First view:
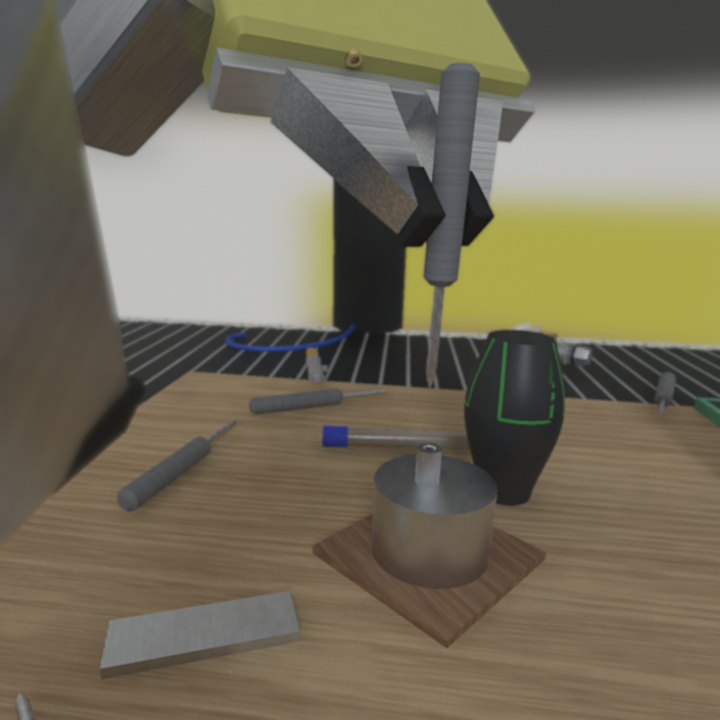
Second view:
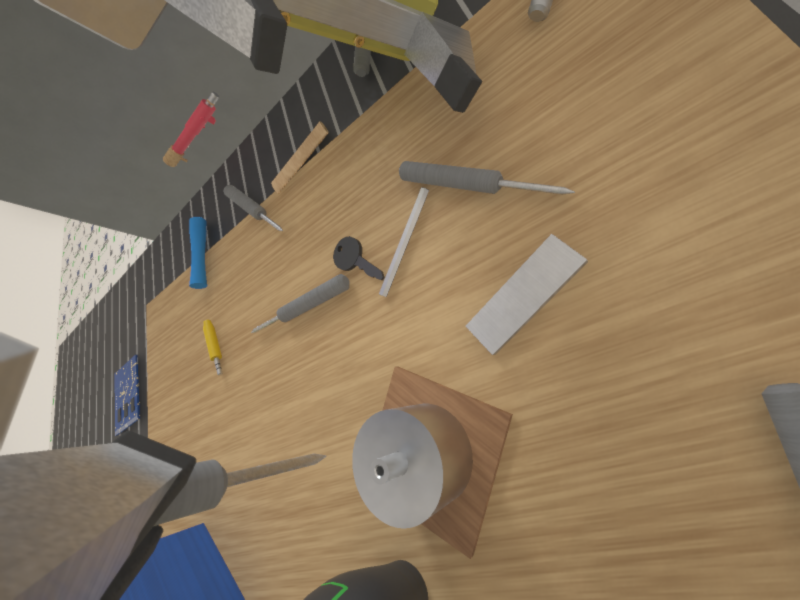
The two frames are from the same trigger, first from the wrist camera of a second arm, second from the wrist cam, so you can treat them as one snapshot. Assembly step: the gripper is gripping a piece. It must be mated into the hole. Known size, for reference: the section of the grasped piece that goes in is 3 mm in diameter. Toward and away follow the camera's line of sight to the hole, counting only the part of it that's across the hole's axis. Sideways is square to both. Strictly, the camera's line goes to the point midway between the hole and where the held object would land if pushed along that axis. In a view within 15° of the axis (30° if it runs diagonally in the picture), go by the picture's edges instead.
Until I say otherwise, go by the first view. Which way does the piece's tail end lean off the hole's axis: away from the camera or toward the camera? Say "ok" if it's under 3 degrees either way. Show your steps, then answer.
If it were straight, the piece would be seen about 71° from end-on
It's seen about 70° from end-on
Its tail end leans 71 - 70 = 1° toward the camera, so its tip points away from the camera
Answer: ok
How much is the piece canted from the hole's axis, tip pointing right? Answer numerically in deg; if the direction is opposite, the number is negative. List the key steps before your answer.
Tip at (429, 388)
50 mm back along its center line: (446, 220)
If it were straight, that would be at (441, 219)
The difference has a component of 4.7 px right
At about 3.61 px/mm, that's 4.7 / 3.61 = 1.3 mm
Its tail end leans asin(1.3 / 50) = 1° that way, so its tip points left
Answer: -1
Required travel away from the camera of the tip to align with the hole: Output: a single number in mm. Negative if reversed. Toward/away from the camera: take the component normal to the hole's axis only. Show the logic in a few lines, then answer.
The first view: tip at (429, 388), hole at (429, 447)
The second view: tip at (326, 456), hole at (379, 471)
Let g be the gap along the axis, d the offset away from the first view's camera, and s the offset to the right in the first view
s ≈ -1.4 mm
In the first view it looks 18.1 mm out along the axis: 0.91 g + 0.42 d = 18.1
In the second view it looks -9.4 mm across the axis (down is positive): 0.99 d - 0.12 s = -9.4
Solving: g = 24.4 mm, d = -9.7 mm
Answer: 9.7
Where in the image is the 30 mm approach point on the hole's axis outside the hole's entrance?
(435, 362)
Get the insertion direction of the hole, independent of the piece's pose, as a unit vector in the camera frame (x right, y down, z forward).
[-0.03, 0.96, 0.28]
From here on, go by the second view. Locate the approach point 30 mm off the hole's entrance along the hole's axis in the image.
(314, 497)
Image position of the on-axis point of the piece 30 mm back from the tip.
(228, 479)
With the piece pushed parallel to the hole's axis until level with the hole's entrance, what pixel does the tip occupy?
(375, 441)
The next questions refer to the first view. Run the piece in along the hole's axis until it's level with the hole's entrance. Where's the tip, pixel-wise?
(424, 460)
